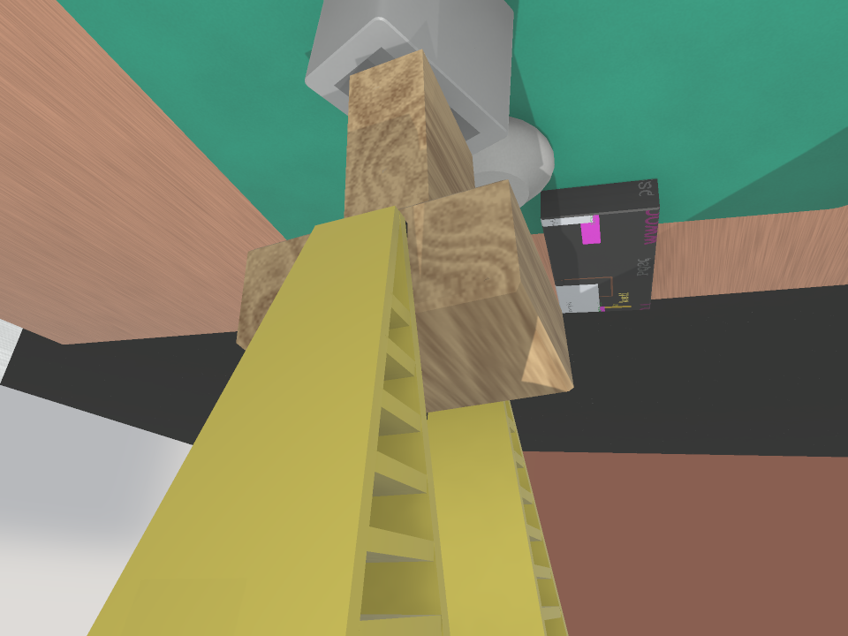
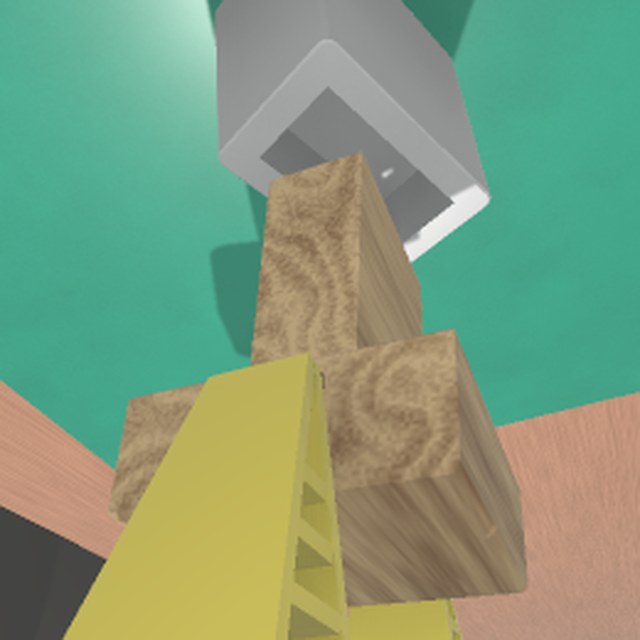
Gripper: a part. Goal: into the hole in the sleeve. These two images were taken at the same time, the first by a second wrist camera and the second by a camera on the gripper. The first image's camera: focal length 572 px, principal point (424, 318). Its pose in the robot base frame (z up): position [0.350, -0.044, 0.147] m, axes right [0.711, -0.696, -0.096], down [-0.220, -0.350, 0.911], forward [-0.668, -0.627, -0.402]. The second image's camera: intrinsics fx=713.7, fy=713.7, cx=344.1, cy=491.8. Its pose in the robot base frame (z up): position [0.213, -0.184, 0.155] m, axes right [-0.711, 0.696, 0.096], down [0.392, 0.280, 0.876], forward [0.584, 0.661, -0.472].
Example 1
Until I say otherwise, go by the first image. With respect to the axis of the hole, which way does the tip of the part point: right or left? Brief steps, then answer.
Tip at (416, 119)
50 mm back along its center line: (422, 310)
If it were straight, that would be at (390, 315)
The difference has a component of 30.6 px right
At about 5.15 px/mm, that's 30.6 / 5.15 = 5.9 mm
Its tail end leans asin(5.9 / 50) = 7° that way, so its tip points left
Answer: left
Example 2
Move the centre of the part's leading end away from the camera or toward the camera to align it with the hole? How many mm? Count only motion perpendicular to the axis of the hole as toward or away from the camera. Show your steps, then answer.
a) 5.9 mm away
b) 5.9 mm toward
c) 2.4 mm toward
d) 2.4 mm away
The first image: tip at (416, 119), hole at (409, 110)
The second image: tip at (351, 238), hole at (361, 181)
Let g be the gap along the axis, d the offset away from the first image's camera, and s the offset to the right in the first image
s ≈ 1.8 mm
In the first image it looks 1.7 mm out along the axis: 0.73 g + 0.69 d - 0.01 s = 1.7
In the second image it looks 9.1 mm out along the axis: 0.63 g - 0.75 d - 0.21 s = 9.1
Solving: g = 8.0 mm, d = -5.9 mm
Answer: a
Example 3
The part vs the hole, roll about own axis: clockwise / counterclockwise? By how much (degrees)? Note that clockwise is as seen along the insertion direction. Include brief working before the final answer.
Across its tip, its midline runs from (383, 129) to (450, 107)
Matched to the hole, that would run from (391, 138) to (442, 98)
So it's rolled about 22° clockwise
Answer: 22° clockwise
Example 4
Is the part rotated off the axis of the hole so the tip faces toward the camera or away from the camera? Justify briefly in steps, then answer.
If it were straight, the part would be seen about 47° from end-on
It's seen about 44° from end-on
Its tail end leans 47 - 44 = 3° toward the camera, so its tip points away from the camera
Answer: away
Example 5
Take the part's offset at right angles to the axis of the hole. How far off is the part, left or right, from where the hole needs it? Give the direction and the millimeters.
1.8 mm right
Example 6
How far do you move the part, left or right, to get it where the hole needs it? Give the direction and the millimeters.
1.8 mm left
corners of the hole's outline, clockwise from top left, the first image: (333, 85), (381, 46), (480, 133), (432, 160)
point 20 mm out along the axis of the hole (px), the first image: (400, 175)
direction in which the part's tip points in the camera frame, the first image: [-0.03, -0.89, 0.45]
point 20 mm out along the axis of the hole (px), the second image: (374, 260)
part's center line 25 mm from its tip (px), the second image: (348, 349)
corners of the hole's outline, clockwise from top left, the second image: (327, 86), (454, 202), (387, 255), (259, 157)
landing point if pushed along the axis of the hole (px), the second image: (347, 208)
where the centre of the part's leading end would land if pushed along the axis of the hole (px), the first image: (419, 93)
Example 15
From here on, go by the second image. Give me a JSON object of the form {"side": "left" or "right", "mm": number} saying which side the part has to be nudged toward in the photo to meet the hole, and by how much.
{"side": "right", "mm": 3.3}
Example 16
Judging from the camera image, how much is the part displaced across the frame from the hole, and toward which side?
3.3 mm toward the left
